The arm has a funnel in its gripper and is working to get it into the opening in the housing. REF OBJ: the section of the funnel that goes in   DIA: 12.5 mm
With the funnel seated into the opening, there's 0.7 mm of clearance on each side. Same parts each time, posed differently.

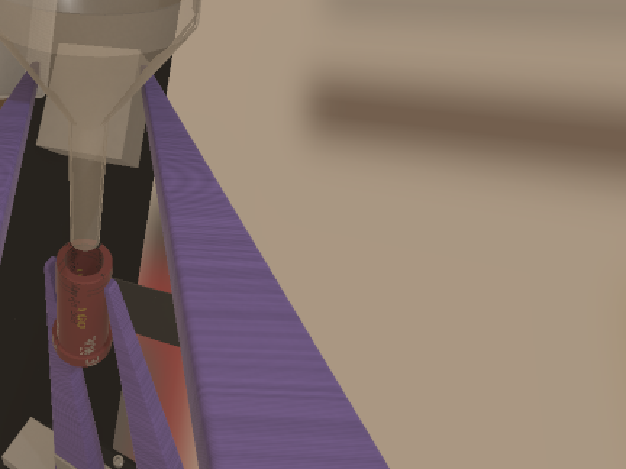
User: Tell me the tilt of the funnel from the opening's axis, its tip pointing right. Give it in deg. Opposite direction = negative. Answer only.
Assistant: 0

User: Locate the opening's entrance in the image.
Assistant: [84, 259]

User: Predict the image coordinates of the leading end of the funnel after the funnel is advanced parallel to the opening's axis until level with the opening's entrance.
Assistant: [84, 259]

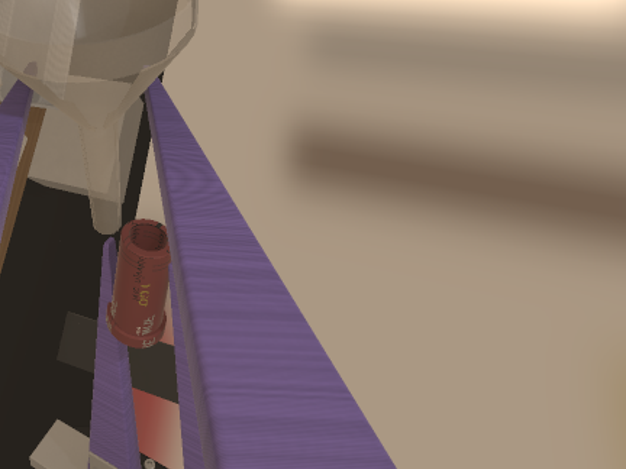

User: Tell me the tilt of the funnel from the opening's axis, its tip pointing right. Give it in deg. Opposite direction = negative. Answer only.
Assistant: 7

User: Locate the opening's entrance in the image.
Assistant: [148, 236]

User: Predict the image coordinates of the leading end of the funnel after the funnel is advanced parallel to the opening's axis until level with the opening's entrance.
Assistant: [106, 231]

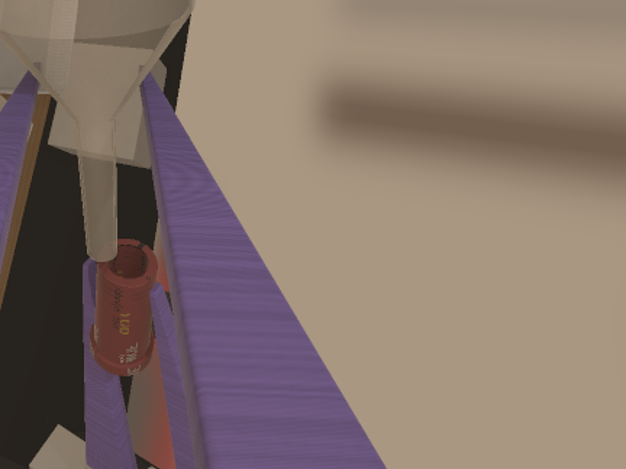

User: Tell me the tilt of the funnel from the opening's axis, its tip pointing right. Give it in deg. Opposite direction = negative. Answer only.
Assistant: 5

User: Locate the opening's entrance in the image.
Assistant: [127, 260]

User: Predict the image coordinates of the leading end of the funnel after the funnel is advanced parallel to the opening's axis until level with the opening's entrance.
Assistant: [102, 253]

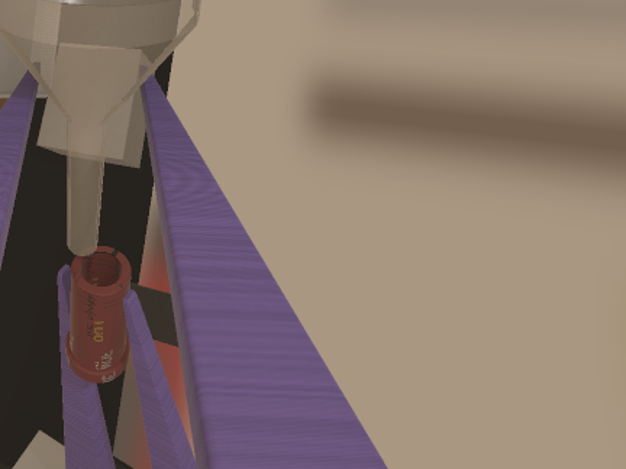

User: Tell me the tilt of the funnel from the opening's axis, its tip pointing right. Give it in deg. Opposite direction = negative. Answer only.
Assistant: -1

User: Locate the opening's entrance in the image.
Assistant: [101, 268]

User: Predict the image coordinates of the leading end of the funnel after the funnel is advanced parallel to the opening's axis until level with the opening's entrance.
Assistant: [82, 251]

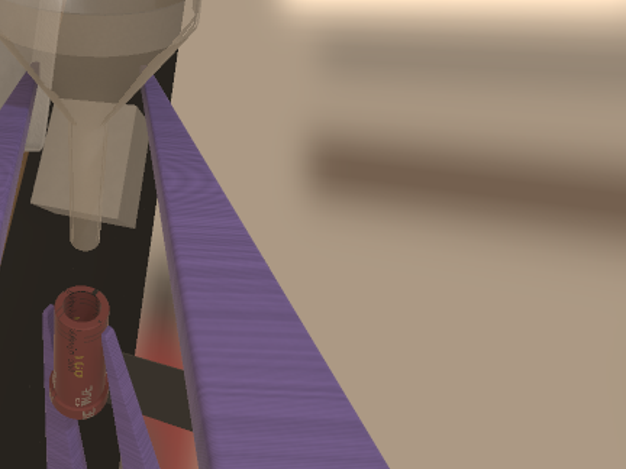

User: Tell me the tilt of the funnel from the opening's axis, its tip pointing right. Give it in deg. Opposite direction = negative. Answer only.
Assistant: 0

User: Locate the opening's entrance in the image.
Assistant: [81, 306]

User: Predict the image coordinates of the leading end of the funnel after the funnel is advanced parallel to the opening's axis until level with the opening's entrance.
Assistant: [82, 306]

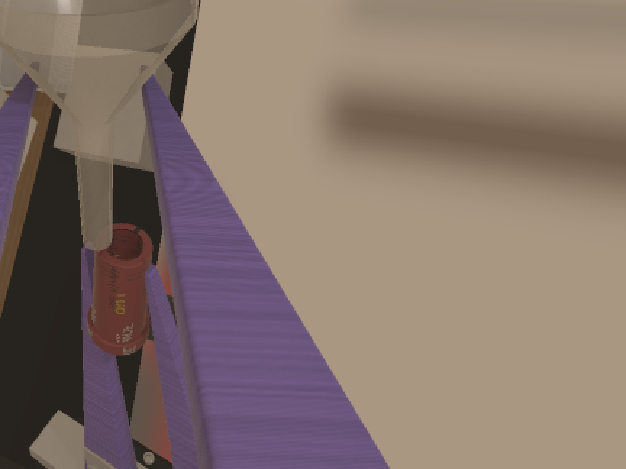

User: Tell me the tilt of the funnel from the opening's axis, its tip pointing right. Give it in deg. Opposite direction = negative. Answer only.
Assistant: 3

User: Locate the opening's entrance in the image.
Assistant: [123, 243]

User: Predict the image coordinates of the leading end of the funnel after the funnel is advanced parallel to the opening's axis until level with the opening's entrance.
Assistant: [97, 240]

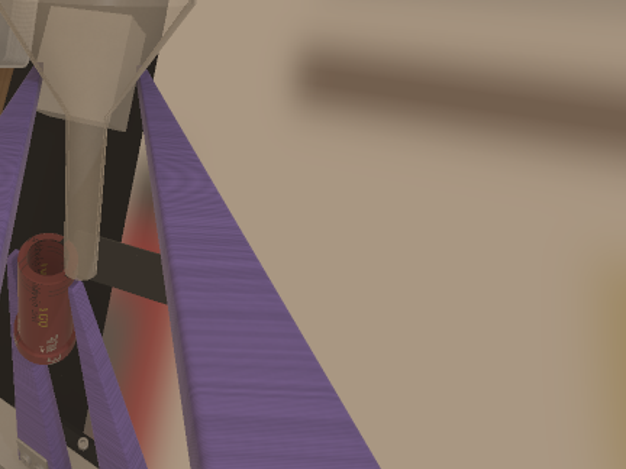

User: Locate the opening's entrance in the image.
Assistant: [48, 256]

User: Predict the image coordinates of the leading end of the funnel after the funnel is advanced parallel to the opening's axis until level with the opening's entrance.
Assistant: [79, 279]

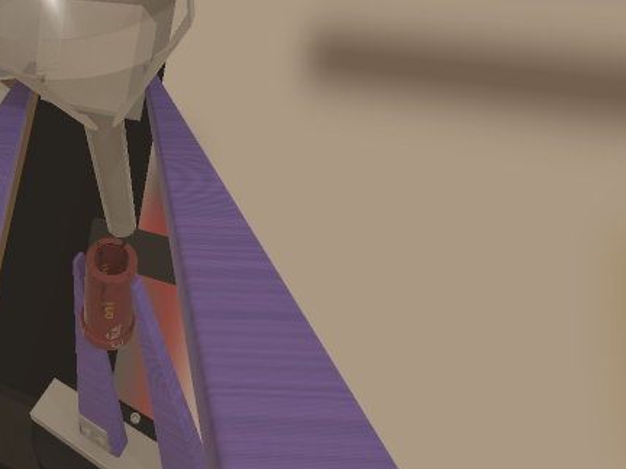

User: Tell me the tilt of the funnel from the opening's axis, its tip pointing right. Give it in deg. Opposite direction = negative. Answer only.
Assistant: 10

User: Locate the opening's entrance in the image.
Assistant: [111, 258]

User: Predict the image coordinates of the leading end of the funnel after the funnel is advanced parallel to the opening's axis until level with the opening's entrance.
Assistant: [118, 266]
